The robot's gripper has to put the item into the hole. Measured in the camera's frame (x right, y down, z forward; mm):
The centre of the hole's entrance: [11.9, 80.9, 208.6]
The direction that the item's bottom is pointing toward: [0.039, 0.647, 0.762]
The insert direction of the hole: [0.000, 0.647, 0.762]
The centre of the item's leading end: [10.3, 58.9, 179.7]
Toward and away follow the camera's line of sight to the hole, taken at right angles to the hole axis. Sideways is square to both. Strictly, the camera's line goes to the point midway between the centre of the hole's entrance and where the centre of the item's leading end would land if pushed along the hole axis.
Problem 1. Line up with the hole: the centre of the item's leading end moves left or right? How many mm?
Right, 1 mm

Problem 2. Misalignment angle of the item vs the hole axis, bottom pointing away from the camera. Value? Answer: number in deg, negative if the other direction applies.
0

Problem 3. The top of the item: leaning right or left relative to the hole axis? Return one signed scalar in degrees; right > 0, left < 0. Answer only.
-2

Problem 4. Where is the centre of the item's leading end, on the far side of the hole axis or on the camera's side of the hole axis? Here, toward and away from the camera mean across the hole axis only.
Camera's side
